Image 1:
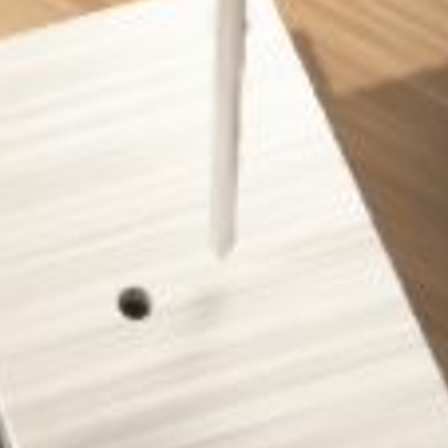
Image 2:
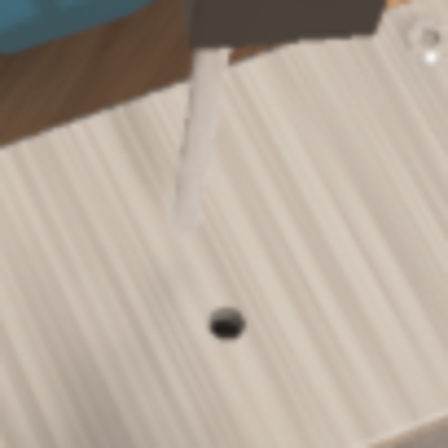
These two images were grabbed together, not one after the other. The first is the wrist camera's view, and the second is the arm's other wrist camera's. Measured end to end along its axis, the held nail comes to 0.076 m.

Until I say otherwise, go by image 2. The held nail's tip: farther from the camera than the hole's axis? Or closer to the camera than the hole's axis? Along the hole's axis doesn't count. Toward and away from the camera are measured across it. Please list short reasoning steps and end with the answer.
Image 2: lower end at (182, 235), hole at (226, 323)
Image 1: lower end at (220, 259), hole at (135, 302)
Let g be the gap along the axis, d the offset away from image 2's camera, and s the offset to the right in image 2
s ≈ -5.5 mm
In image 2 it looks 7.0 mm out along the axis: 0.41 g + 0.91 d + 0.03 s = 7.0
In image 1 it looks 5.2 mm out along the axis: 0.41 g - 0.12 d - 0.91 s = 5.2
Solving: g = 2.5 mm, d = 6.8 mm
=> Farther
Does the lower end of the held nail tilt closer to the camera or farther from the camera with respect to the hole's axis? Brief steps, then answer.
Lower end at (182, 235)
30 mm back along its center line: (205, 95)
If it were straight, that would be at (208, 70)
The difference has a component of 25.2 px closer to the camera
At about 10.75 px/mm, that's 25.2 / 10.75 = 2.3 mm
Its top leans asin(2.3 / 30) = 4° that way, so its lower end points farther from the camera
=> Farther
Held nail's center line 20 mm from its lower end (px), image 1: (224, 157)
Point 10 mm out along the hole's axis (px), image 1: (141, 258)
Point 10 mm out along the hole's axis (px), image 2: (236, 277)
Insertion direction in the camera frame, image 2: [0.00, 0.50, 0.86]
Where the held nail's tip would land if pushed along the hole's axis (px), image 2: (180, 247)
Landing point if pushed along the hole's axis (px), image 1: (218, 271)
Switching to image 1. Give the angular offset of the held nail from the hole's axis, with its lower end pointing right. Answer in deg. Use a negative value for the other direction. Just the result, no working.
4
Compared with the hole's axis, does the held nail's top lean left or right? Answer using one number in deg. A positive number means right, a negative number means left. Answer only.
-4
